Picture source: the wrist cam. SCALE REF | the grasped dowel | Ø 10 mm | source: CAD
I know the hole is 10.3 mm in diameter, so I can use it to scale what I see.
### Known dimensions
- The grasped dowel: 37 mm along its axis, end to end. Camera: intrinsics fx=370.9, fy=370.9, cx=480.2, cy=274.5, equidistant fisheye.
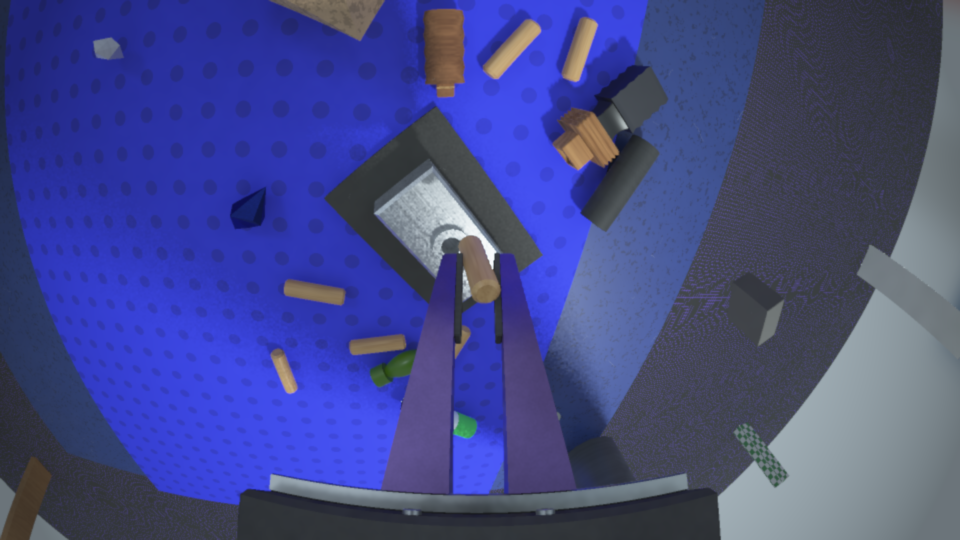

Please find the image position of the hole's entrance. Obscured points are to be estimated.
(451, 246)
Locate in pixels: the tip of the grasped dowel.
(470, 244)
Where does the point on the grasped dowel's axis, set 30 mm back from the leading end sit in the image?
(483, 283)
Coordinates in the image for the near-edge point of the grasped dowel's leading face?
(467, 237)
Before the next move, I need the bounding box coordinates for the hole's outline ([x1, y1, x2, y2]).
[441, 237, 461, 255]
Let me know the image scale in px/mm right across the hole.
2.0
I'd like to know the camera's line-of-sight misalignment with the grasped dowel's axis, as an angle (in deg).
29 degrees
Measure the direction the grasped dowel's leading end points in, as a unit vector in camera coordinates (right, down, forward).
[-0.18, -0.53, 0.83]
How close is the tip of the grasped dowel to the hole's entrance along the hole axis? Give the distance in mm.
28 mm
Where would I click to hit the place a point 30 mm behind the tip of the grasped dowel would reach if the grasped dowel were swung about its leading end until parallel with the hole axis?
(487, 281)
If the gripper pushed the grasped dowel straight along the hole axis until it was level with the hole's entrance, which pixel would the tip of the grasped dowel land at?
(458, 219)
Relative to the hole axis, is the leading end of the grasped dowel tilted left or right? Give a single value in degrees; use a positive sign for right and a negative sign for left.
3
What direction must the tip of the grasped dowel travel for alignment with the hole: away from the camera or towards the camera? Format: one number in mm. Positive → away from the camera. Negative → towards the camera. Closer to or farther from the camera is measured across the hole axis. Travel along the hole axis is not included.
12
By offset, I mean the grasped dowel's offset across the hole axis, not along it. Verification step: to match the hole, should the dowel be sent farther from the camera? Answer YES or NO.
YES
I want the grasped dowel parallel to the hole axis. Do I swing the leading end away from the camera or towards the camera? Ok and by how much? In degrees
0 degrees
